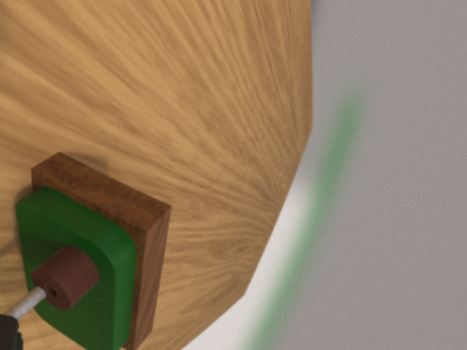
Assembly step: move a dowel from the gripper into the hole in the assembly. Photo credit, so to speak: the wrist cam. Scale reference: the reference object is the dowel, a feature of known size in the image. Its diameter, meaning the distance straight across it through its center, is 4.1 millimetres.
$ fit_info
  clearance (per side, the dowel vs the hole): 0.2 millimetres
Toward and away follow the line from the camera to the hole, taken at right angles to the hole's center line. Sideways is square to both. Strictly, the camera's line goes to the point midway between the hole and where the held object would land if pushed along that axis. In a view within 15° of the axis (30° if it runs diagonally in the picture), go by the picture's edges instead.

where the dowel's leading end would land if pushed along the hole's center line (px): (45, 287)
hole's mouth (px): (50, 290)
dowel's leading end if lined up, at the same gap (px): (45, 294)
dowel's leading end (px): (40, 291)
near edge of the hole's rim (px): (52, 288)
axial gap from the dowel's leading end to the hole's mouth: 2.1 mm
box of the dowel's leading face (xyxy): [35, 286, 46, 296]

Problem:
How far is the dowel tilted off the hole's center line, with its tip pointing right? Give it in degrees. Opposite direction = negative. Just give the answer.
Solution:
0.0

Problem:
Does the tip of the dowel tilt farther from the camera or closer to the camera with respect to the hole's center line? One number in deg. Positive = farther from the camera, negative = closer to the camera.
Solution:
0.0
